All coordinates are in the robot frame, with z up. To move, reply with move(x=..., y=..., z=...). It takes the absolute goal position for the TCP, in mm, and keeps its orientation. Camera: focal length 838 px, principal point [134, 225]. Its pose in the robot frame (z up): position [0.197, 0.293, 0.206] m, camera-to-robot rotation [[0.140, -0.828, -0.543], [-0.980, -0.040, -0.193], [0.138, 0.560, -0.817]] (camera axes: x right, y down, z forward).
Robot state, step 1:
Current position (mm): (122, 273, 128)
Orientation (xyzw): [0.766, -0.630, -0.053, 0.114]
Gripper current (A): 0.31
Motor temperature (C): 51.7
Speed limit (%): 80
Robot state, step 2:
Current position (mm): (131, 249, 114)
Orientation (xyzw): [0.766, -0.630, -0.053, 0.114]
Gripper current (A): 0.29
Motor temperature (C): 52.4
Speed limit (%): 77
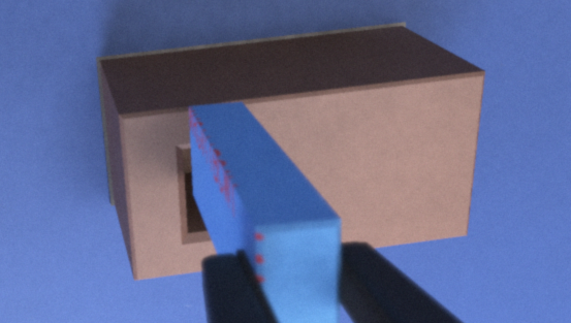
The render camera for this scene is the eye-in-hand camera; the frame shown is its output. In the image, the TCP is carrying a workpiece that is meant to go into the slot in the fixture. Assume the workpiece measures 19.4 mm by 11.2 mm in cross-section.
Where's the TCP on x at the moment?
131 mm

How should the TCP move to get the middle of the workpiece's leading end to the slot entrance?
move(x=117, y=245, z=109)

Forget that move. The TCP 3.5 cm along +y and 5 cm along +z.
move(x=131, y=284, z=164)
